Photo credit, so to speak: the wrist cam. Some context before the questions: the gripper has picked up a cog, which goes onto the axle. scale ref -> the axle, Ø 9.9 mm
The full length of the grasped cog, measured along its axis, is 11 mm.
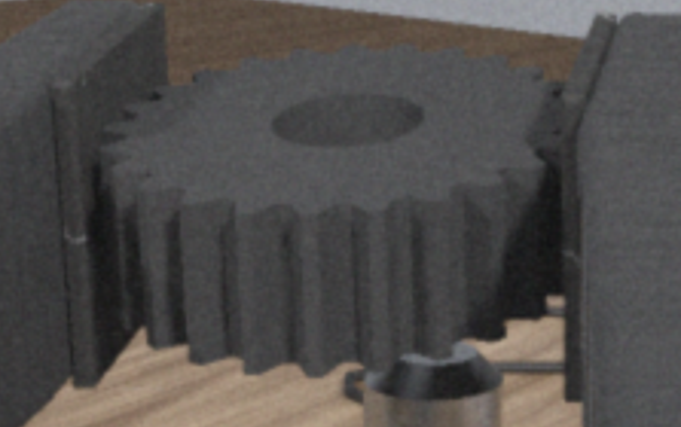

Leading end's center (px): (354, 265)
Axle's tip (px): (435, 351)
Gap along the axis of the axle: 6.7 mm
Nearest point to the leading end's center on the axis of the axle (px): (439, 260)
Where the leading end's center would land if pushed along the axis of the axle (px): (350, 358)
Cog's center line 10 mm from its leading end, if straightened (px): (359, 126)
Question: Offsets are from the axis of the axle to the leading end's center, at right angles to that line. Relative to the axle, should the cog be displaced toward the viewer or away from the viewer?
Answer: Away from the viewer
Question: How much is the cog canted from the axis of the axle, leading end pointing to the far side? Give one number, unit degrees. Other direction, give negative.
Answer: +10
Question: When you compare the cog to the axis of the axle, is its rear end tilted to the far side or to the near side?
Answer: Near side
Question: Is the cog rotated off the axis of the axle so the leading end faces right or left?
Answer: Right
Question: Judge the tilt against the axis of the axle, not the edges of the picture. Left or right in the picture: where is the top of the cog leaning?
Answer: Left
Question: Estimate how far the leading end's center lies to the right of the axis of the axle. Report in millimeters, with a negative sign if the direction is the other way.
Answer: -6.0
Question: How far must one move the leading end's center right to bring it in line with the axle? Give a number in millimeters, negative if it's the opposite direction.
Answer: +6.0
